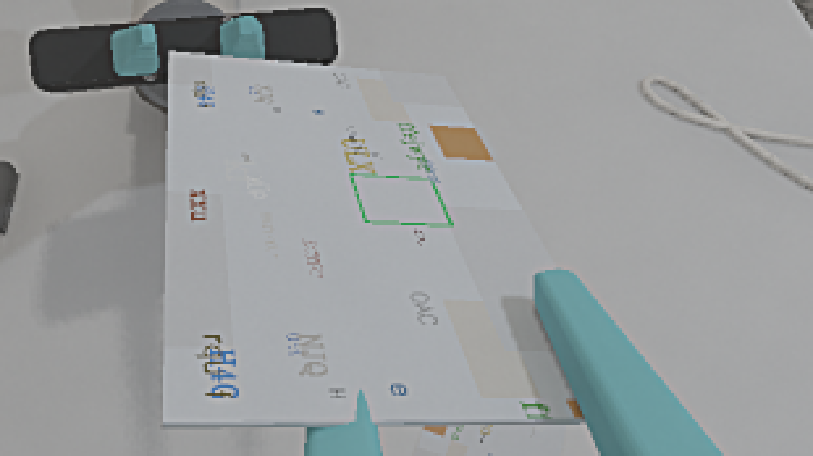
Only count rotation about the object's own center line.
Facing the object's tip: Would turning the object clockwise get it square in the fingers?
yes
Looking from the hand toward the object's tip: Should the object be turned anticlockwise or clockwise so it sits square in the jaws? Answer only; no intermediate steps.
anticlockwise
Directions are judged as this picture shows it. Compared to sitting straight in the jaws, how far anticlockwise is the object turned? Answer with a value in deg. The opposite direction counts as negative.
-15
